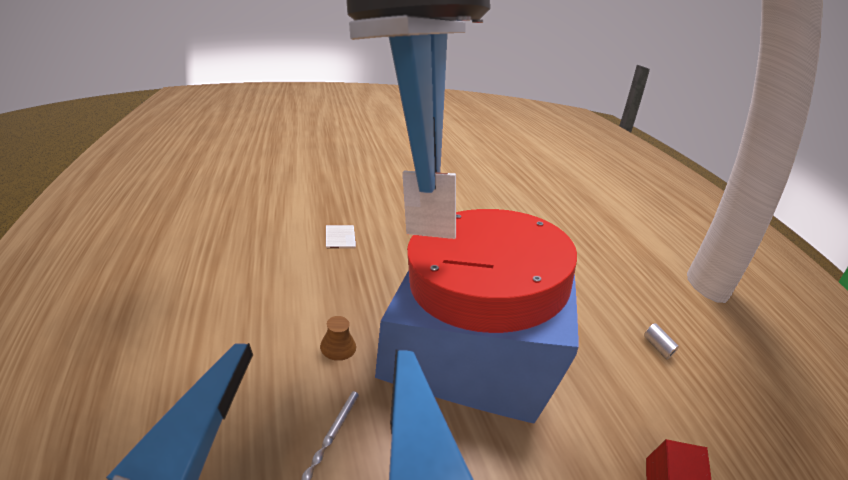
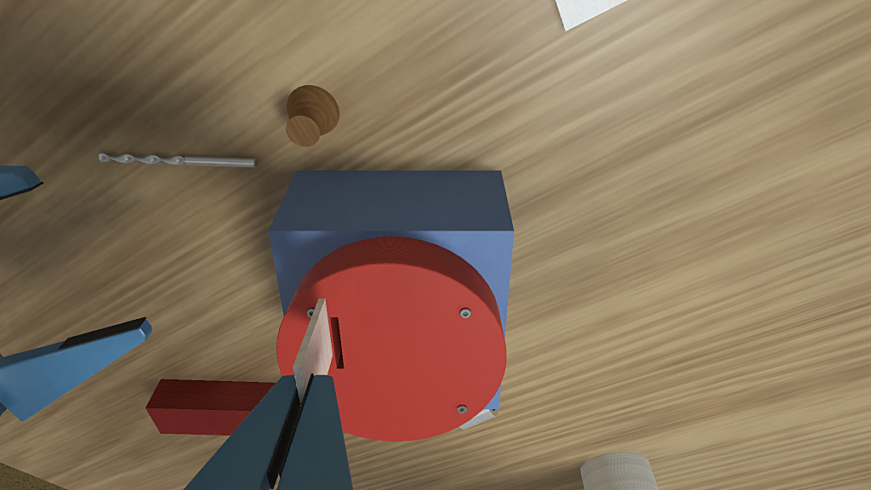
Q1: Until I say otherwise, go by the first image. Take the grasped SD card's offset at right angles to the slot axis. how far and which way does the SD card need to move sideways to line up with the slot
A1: 17.6 mm right

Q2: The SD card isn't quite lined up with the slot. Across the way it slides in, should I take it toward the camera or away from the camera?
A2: toward

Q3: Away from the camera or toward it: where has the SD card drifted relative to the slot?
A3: Away from it

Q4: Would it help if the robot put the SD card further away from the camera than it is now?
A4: No
